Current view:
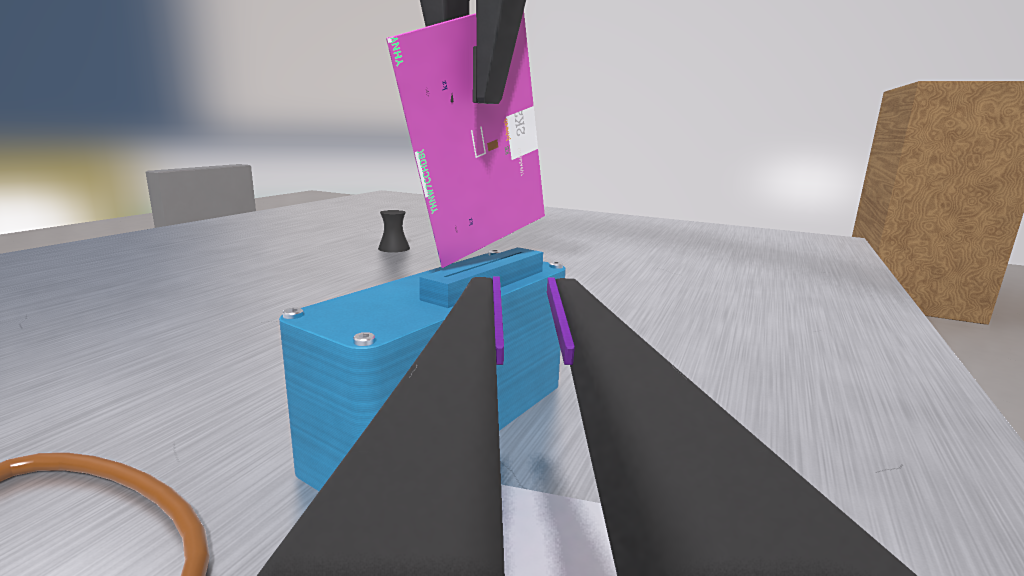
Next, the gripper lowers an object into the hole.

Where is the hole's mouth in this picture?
(487, 263)

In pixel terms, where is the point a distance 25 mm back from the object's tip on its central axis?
(486, 186)

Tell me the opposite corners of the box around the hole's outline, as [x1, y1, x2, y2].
[444, 252, 522, 276]

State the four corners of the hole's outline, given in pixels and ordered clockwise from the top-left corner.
(444, 276), (520, 252), (522, 252), (447, 276)

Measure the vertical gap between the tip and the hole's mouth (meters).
0.0098

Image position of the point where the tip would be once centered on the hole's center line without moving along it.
(487, 240)

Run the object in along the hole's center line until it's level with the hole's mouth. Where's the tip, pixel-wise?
(495, 263)

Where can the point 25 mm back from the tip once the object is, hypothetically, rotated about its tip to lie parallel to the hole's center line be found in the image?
(497, 180)

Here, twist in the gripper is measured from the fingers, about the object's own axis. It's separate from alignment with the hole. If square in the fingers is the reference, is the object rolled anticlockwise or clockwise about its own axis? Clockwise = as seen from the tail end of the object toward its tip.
clockwise

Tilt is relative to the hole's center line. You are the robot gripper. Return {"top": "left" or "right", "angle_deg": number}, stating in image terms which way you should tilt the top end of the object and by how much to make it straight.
{"top": "right", "angle_deg": 9}

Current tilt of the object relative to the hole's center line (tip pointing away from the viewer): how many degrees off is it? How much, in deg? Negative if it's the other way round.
18

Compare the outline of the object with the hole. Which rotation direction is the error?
Clockwise

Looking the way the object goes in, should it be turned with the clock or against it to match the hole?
Against it

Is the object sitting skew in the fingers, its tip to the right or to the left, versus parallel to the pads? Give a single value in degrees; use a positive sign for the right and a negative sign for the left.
1

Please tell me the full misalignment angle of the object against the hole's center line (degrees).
21
